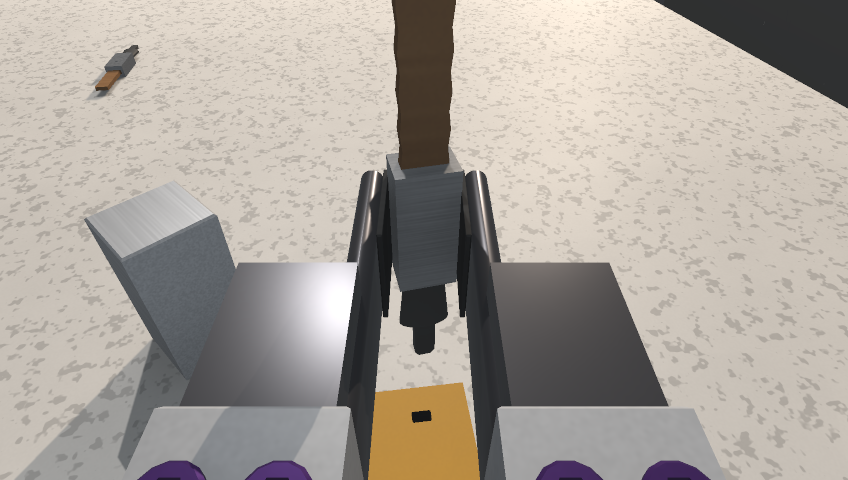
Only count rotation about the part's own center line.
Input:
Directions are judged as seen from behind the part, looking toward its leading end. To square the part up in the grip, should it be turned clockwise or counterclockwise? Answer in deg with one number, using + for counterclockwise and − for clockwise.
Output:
-13.6

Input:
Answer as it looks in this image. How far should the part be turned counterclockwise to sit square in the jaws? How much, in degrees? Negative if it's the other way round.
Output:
-13.6

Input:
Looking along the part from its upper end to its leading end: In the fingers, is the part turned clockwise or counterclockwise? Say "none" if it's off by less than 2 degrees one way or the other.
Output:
Counterclockwise

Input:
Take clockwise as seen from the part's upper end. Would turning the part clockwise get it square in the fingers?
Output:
Yes
